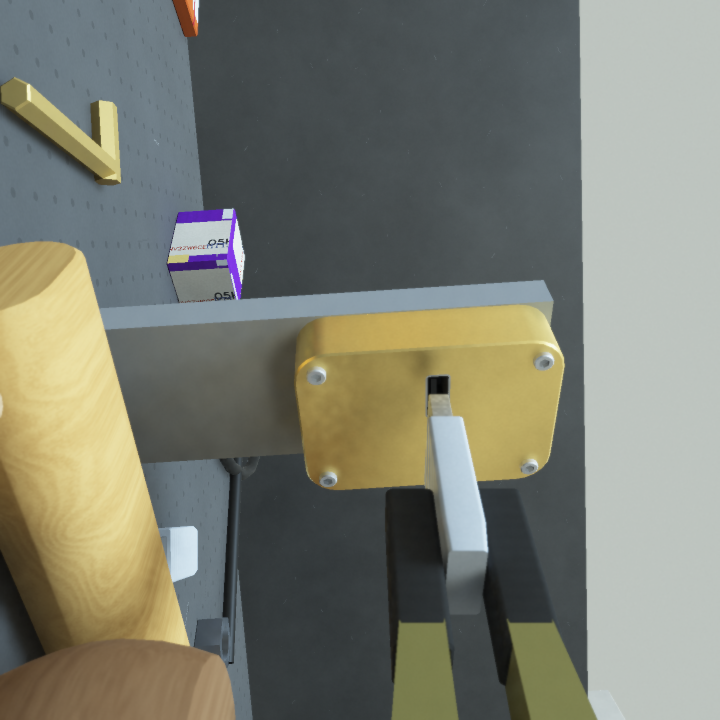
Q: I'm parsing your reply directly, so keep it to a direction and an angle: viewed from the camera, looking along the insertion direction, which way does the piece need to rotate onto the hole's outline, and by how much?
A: counterclockwise 3°

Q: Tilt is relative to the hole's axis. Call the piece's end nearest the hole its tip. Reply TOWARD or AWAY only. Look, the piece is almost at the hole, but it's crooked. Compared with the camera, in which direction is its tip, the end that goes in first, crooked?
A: AWAY

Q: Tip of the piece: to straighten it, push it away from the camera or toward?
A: Toward

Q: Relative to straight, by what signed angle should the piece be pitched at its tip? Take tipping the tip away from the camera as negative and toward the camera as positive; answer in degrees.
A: +7°

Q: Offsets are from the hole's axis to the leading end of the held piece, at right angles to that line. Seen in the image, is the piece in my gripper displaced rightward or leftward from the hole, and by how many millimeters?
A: Leftward, 1.0 mm

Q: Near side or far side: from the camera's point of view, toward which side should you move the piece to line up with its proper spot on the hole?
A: Far side

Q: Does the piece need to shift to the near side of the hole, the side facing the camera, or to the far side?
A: far

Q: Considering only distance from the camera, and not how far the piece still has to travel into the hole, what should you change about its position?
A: Move it farther from the camera
